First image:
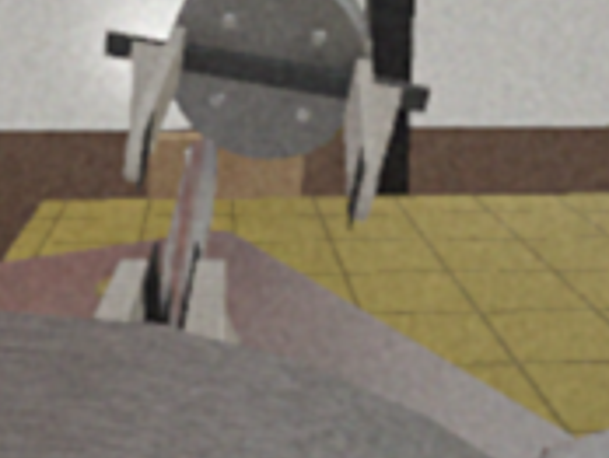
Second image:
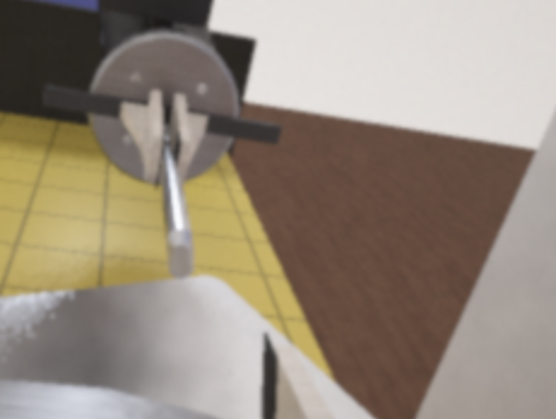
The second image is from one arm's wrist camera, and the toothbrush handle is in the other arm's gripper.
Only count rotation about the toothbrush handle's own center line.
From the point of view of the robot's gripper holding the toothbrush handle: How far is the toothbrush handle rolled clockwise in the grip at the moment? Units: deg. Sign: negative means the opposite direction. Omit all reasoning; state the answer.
14
